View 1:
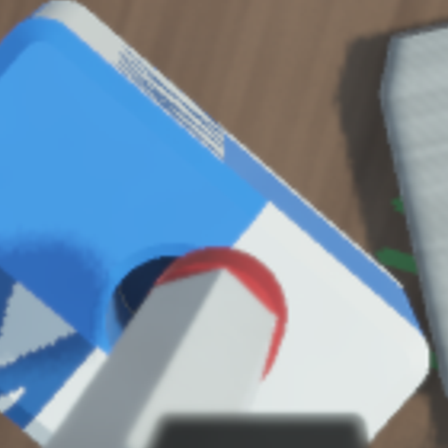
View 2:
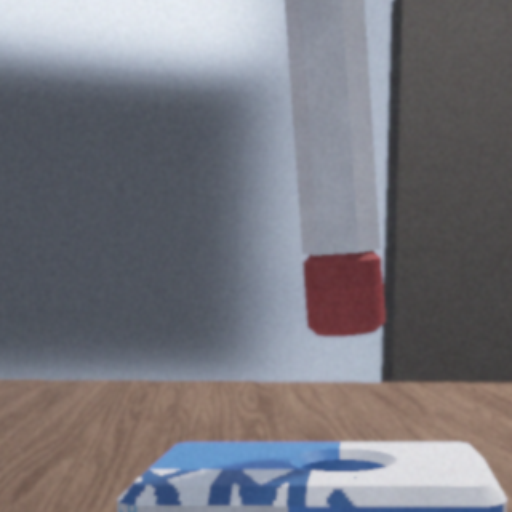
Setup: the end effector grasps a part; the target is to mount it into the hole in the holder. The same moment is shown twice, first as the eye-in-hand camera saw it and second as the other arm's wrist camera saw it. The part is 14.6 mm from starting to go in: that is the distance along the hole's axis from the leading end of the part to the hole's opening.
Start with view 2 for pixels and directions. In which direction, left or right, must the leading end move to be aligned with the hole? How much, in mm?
0.5 mm left
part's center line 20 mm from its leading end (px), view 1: [192, 366]
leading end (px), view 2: [346, 332]
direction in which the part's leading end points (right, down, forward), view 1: [0.01, -0.23, 0.97]
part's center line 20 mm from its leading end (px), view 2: [335, 167]
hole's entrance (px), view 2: [343, 459]
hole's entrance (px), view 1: [174, 325]
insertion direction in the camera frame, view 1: [-0.08, -0.22, 0.97]
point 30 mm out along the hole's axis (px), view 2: [342, 202]
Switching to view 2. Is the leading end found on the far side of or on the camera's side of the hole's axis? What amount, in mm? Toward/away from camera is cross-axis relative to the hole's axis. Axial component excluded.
4.9 mm to the far side
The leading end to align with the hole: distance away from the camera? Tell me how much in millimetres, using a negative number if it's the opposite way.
-4.9
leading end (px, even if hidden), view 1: [220, 311]
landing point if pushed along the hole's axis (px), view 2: [347, 450]
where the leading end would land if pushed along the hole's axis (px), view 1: [220, 280]
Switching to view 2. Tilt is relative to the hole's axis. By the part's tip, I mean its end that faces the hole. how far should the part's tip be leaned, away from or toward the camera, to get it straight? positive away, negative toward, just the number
-4°
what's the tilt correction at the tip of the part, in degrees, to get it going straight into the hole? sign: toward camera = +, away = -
+4°
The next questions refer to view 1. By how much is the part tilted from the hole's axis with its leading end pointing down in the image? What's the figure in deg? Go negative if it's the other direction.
-1
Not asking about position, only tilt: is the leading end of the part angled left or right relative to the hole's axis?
right
